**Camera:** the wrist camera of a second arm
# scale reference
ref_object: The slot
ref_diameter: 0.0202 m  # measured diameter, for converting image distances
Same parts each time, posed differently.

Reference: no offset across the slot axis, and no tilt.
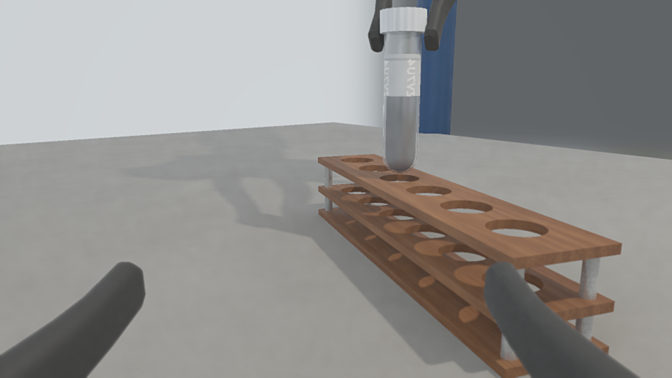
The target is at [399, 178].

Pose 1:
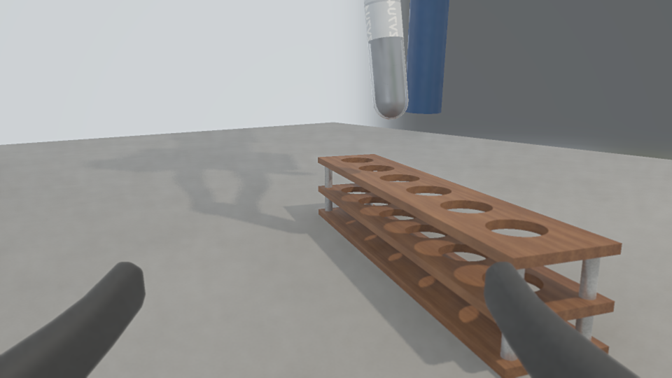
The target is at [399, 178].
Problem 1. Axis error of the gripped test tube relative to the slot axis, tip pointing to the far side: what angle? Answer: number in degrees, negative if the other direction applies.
-6
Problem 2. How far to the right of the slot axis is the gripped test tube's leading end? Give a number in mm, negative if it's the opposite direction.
-4.4
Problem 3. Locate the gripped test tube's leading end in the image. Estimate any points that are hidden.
[392, 119]

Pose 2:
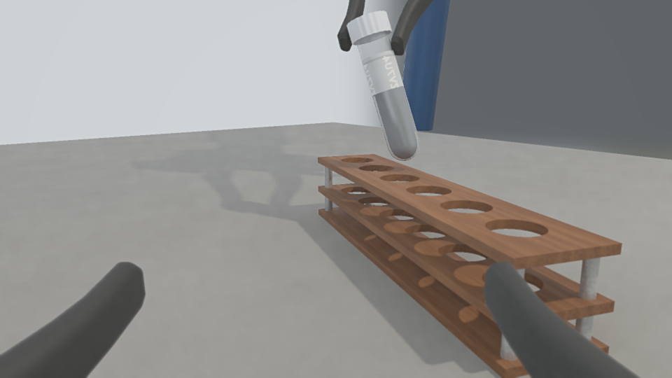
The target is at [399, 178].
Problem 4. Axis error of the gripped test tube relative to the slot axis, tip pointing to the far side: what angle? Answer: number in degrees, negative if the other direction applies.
-5
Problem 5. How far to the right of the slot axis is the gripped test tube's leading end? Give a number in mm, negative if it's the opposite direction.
4.2
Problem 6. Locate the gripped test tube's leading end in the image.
[408, 159]

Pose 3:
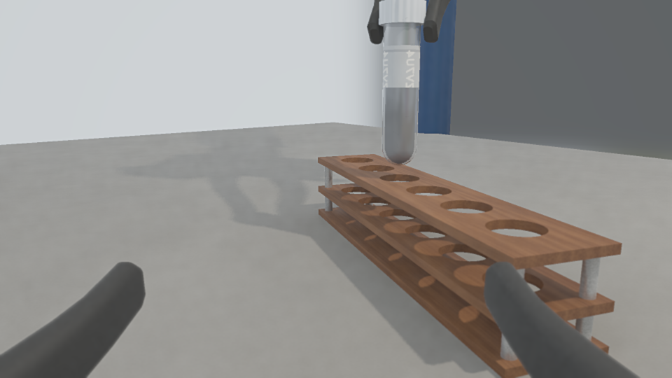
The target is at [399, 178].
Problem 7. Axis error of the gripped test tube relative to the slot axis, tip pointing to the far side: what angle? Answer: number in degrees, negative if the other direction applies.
0
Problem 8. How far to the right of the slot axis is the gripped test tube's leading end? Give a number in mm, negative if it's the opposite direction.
-0.5
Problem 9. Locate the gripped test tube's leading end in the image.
[398, 164]

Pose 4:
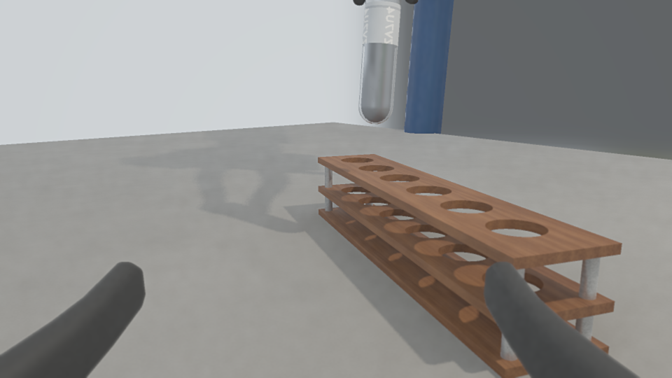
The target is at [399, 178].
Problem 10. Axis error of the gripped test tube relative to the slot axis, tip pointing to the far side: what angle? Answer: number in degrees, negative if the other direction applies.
-6
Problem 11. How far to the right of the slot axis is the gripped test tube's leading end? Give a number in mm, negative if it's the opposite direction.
-13.2
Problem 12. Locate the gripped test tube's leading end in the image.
[374, 123]

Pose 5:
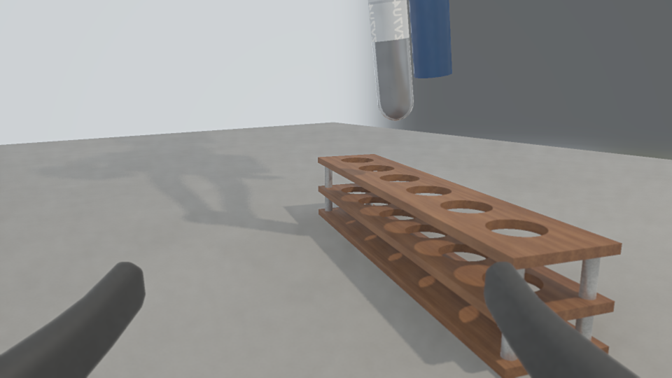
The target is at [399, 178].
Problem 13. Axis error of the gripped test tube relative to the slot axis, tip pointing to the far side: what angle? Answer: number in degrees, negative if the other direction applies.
7
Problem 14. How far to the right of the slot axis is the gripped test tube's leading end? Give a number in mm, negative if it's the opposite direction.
-1.9
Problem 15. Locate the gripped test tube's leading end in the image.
[397, 119]

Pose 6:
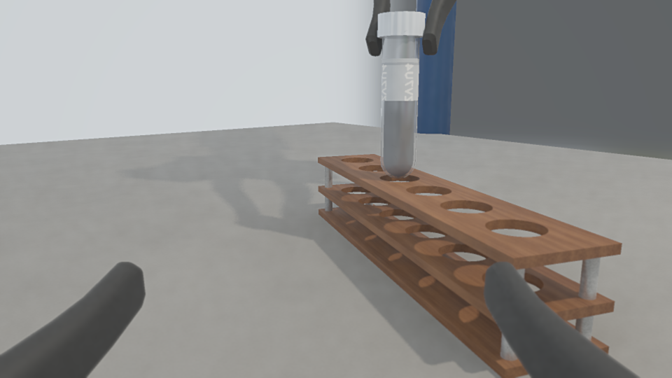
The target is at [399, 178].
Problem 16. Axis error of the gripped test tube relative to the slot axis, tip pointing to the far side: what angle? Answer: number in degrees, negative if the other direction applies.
0
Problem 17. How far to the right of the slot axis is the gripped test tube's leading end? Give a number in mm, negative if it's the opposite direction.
-0.9
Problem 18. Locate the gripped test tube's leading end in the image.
[397, 177]

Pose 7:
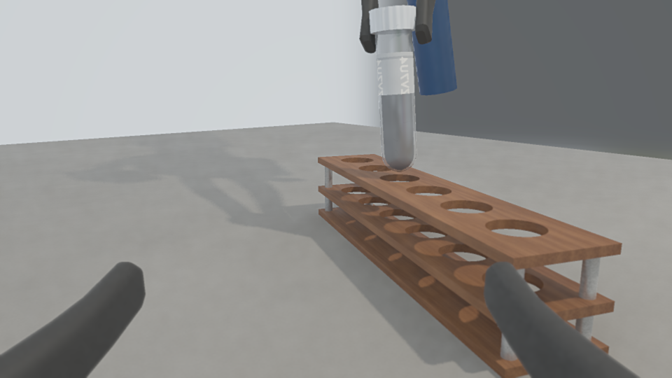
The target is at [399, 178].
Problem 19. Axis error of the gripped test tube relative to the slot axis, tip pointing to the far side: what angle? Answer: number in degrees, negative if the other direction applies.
0
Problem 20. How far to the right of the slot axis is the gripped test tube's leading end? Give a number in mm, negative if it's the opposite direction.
0.1
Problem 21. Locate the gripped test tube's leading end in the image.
[400, 171]
